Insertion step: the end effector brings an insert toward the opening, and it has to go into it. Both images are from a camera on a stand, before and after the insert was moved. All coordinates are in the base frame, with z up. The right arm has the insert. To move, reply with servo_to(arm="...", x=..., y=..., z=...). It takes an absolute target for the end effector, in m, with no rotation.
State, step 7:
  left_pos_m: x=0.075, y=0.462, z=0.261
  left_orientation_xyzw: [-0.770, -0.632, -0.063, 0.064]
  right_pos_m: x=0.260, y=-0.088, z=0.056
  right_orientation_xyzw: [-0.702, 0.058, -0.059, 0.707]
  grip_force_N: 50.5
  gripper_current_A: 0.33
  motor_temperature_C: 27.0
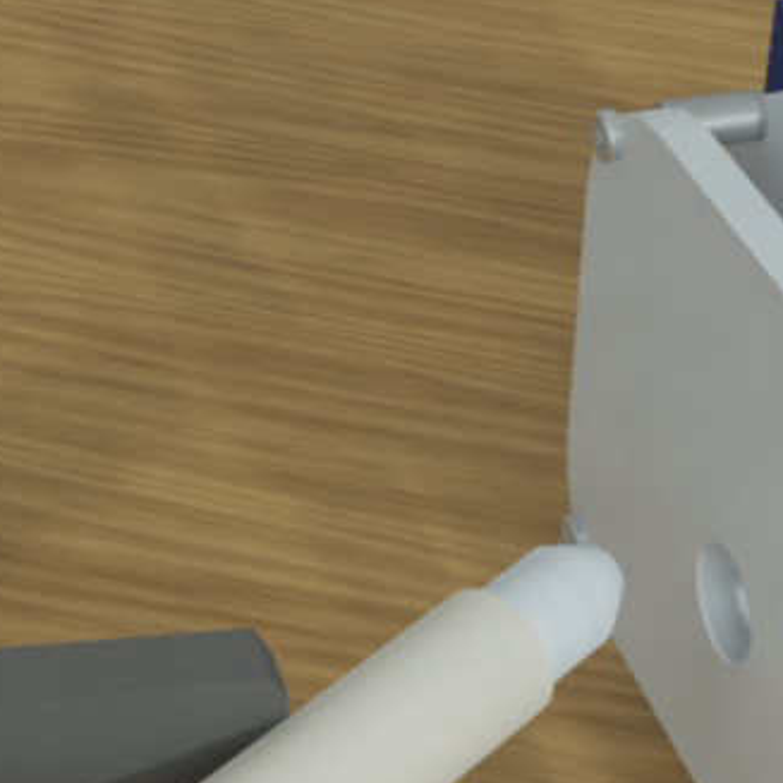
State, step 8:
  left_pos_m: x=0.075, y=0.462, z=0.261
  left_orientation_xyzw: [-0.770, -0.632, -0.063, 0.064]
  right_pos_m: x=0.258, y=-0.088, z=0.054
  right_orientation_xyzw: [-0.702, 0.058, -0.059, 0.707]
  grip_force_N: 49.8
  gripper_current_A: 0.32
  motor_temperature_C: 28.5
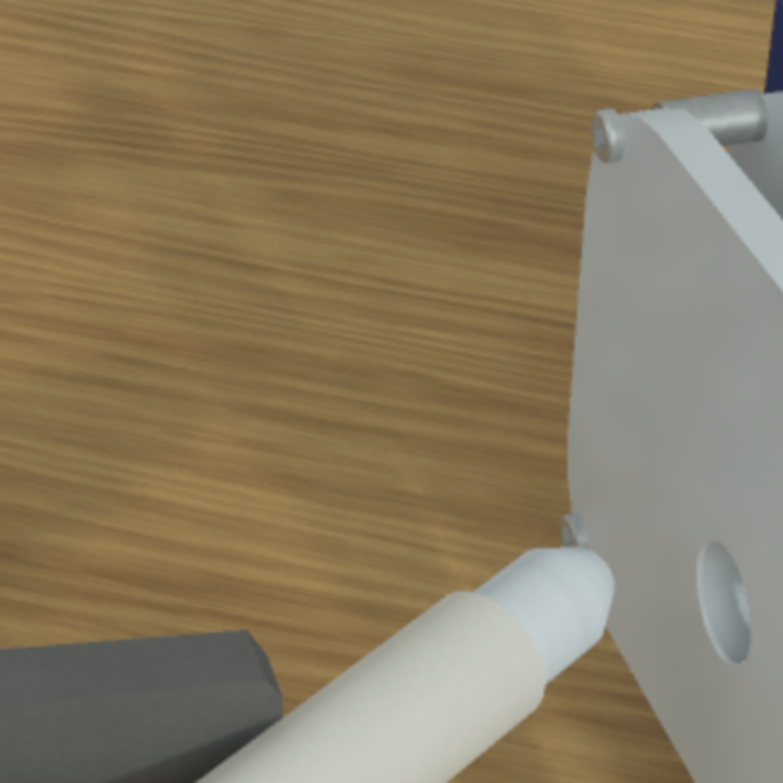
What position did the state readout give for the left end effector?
x=0.075, y=0.462, z=0.261

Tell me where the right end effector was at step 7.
x=0.260, y=-0.088, z=0.056

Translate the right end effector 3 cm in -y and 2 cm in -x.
servo_to(arm="right", x=0.238, y=-0.118, z=0.054)
